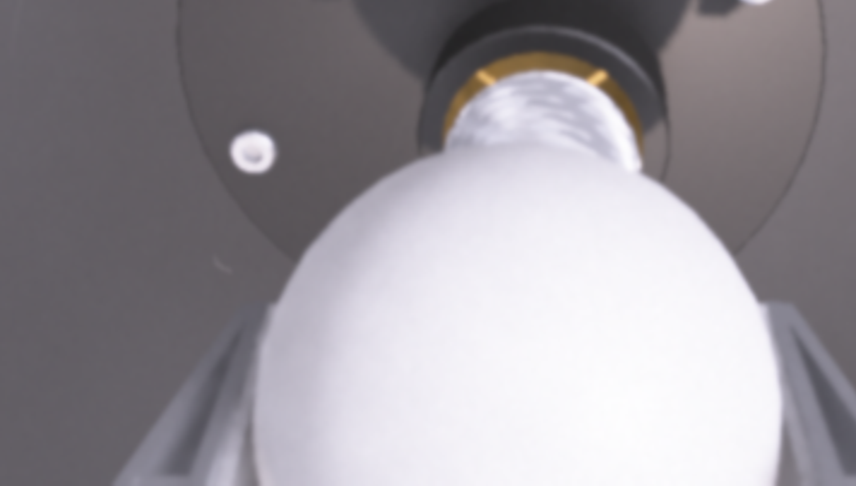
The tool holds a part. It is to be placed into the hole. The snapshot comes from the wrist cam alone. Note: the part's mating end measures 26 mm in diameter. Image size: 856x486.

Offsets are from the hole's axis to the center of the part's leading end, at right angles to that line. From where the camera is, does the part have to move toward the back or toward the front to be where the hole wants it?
front
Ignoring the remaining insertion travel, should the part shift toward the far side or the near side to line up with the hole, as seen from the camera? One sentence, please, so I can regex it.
It should shift toward the near side.
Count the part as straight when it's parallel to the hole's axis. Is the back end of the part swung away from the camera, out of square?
No
